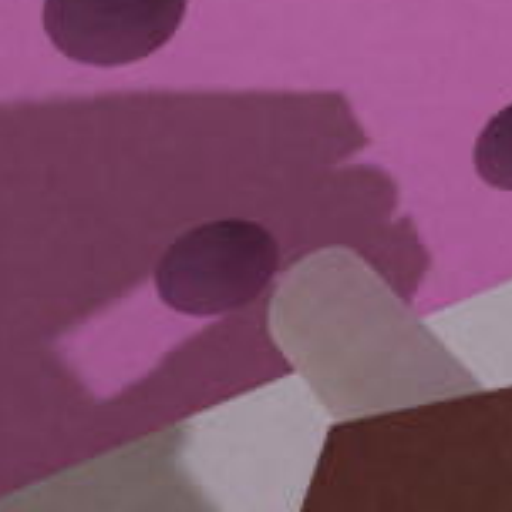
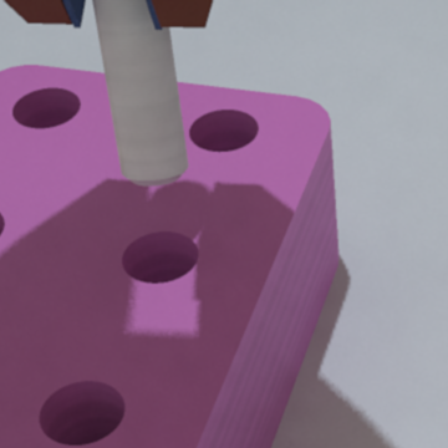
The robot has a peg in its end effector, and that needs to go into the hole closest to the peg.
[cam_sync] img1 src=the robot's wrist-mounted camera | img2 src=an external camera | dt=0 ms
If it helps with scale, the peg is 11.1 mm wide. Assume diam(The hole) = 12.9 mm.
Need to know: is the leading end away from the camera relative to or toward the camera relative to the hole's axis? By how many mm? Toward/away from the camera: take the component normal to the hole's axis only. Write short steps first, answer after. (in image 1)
Image 1: leading end at [311, 291], hole at [218, 268]
Image 2: leading end at [156, 177], hole at [160, 257]
Let g be the gap along the axis, d the offset away from image 1's camera, and s the offset to the right in image 1
s ≈ 8.4 mm
In image 1 it looks 4.5 mm out along the axis: 0.72 g + 0.7 d - 0.03 s = 4.5
In image 2 it looks 12.8 mm out along the axis: 0.76 g - 0.35 d + 0.55 s = 12.8
Solving: g = 9.4 mm, d = -2.9 mm
So: toward, 2.9 mm

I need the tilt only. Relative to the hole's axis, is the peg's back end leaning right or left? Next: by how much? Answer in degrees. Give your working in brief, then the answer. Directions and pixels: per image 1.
Leading end at [311, 291]
10 mm back along its center line: [362, 349]
If it were straight, that would be at [334, 374]
The difference has a component of 32.5 px right
At about 11.15 px/mm, that's 32.5 / 11.15 = 2.9 mm
Its back end leans asin(2.9 / 10) = 17° that way, so its leading end points left
So: right, 17°

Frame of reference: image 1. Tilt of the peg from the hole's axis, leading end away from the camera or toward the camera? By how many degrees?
away, 7°
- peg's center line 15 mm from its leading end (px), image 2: [142, 86]
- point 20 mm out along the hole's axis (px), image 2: [139, 158]
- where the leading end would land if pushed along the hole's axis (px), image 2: [165, 221]
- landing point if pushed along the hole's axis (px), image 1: [292, 222]

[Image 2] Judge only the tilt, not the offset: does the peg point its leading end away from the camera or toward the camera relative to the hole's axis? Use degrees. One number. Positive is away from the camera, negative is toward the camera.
-18

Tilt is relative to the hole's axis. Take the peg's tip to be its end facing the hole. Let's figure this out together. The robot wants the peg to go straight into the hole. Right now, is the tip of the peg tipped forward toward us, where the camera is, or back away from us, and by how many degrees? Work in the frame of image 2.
Forward toward us, 18 degrees.
